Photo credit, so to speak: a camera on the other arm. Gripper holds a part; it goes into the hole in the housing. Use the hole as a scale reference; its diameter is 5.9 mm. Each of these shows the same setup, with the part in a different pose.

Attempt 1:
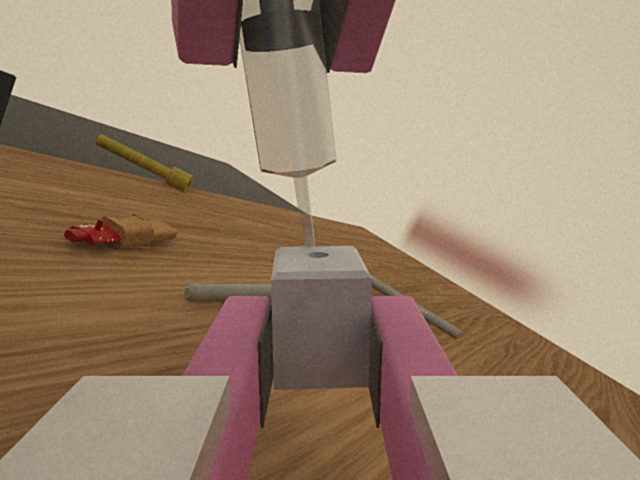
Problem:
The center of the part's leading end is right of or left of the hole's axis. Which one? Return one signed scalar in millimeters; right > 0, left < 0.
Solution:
-2.2

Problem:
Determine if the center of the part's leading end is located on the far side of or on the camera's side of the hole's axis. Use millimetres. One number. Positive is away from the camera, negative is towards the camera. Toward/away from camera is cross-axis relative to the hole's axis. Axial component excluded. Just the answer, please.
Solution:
7.6

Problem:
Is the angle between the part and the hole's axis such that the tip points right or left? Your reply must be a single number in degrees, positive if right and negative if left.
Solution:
7

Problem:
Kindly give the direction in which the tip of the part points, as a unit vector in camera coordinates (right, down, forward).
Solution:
[0.12, 0.95, 0.28]

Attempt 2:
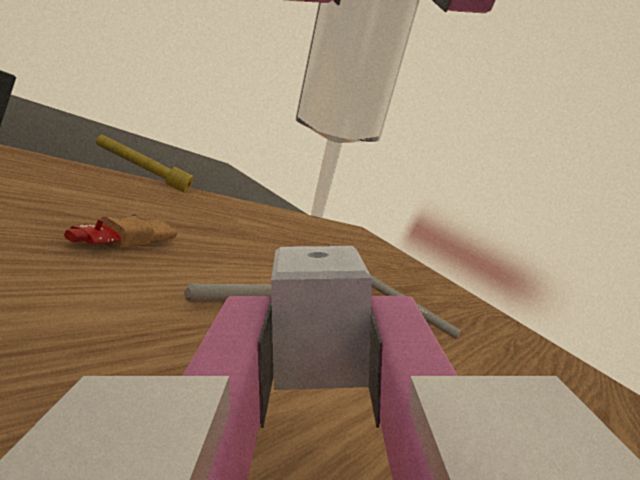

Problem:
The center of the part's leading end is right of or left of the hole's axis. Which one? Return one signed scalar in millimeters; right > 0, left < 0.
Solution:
-0.4

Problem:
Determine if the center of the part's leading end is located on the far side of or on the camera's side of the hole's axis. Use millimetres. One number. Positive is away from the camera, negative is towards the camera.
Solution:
-1.8

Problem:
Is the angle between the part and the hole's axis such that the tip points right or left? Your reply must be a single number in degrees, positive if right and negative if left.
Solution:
-13

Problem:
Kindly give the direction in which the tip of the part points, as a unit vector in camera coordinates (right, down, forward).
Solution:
[-0.22, 0.89, 0.40]

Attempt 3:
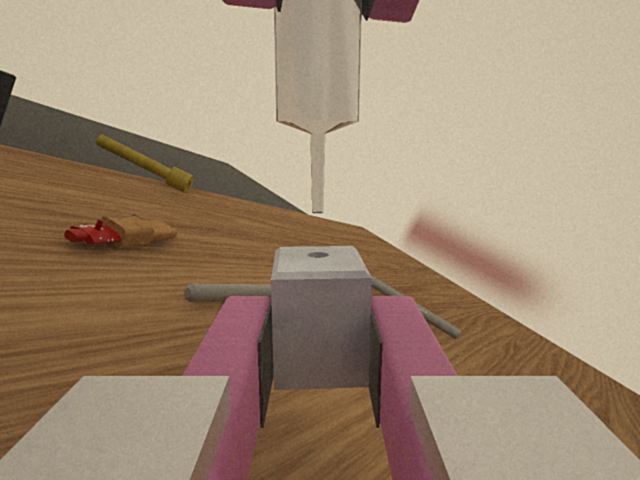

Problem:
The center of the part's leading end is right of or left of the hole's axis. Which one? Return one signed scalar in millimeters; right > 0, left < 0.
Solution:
0.0

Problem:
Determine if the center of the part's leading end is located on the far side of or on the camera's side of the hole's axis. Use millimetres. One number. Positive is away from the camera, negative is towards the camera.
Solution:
0.0

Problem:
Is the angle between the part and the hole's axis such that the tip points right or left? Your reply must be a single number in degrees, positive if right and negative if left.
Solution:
0

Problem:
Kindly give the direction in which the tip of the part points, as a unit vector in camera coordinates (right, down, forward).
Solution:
[0.00, 0.97, 0.23]

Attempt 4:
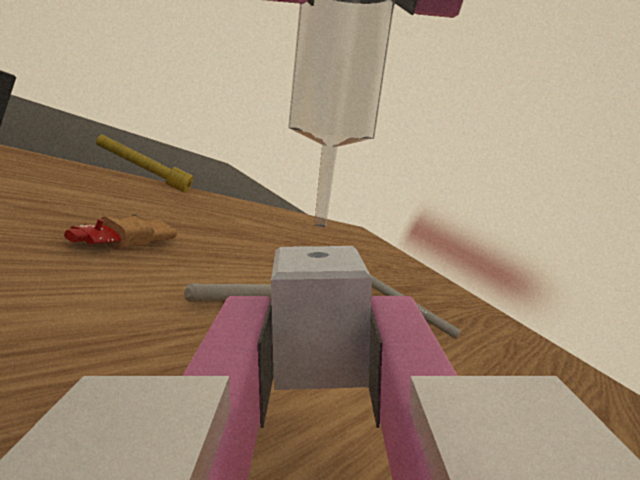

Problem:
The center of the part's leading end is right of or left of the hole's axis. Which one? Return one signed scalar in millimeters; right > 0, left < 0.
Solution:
0.6

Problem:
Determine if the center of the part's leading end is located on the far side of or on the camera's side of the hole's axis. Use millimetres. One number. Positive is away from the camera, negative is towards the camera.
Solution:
-4.8

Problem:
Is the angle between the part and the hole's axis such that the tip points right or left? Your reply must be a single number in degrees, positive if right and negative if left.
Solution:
-7

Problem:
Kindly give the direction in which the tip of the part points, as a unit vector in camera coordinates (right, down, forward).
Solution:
[-0.12, 0.95, 0.28]

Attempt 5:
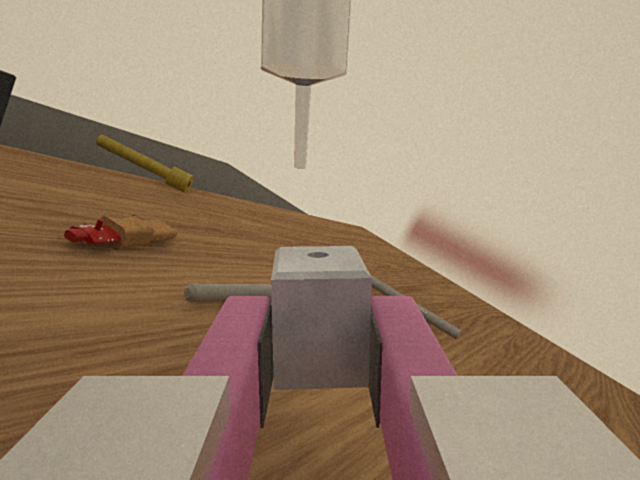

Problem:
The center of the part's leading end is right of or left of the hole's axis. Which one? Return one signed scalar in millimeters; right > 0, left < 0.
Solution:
-4.5

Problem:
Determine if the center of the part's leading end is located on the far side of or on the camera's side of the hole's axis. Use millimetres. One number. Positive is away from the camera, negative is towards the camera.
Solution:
-1.7

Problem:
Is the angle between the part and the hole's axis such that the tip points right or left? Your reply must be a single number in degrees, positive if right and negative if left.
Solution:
-3

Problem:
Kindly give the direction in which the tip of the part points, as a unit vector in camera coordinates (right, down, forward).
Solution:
[-0.05, 0.98, 0.20]

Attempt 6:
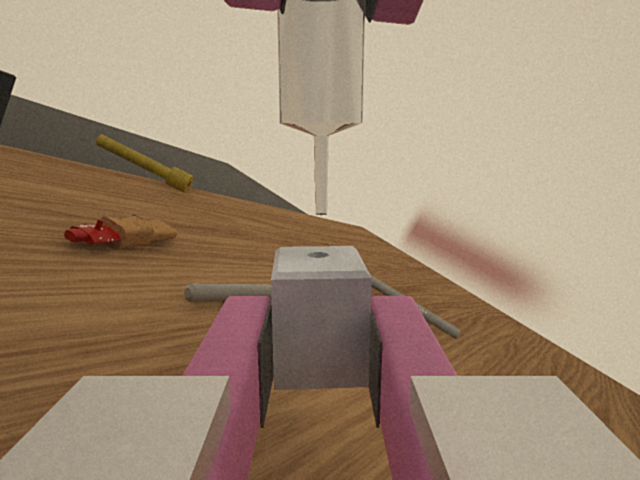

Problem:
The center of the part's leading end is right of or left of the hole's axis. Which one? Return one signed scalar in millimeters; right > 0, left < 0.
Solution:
0.9

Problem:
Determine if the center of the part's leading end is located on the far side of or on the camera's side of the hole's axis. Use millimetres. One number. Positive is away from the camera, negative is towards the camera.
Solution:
0.0

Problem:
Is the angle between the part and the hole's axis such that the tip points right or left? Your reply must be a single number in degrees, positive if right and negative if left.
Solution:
0

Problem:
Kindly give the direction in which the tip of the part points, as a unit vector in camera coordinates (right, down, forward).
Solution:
[0.00, 0.97, 0.23]

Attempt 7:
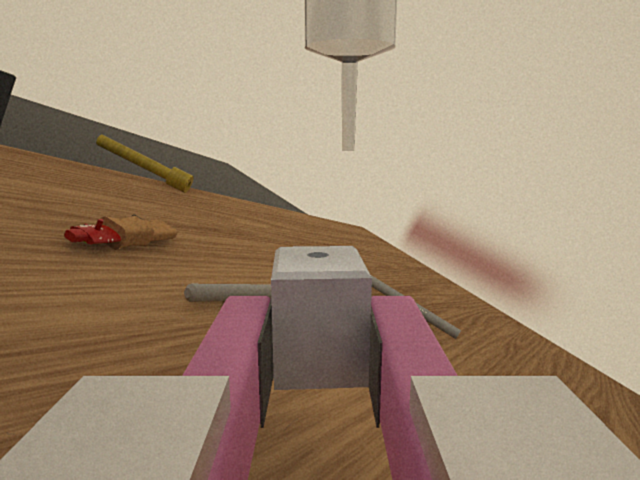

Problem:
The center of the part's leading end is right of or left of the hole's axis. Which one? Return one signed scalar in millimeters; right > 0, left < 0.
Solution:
7.5

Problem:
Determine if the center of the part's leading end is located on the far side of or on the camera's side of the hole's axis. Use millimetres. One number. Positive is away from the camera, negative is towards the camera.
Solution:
-5.1

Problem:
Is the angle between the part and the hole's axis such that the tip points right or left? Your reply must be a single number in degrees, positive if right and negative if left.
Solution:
0

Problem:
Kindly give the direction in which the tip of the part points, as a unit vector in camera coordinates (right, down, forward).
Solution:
[0.00, 0.97, 0.23]

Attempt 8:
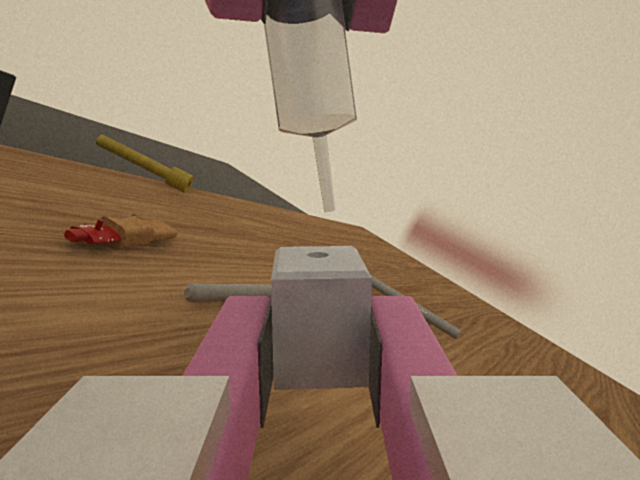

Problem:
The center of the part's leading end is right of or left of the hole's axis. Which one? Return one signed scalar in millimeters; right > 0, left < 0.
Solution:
3.2

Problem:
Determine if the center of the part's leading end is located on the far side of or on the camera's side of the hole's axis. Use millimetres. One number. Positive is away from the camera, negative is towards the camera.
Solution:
1.2

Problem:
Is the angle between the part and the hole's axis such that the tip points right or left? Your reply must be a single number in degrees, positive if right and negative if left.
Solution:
8

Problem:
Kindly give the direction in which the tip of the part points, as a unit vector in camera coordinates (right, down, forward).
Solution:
[0.14, 0.99, 0.05]
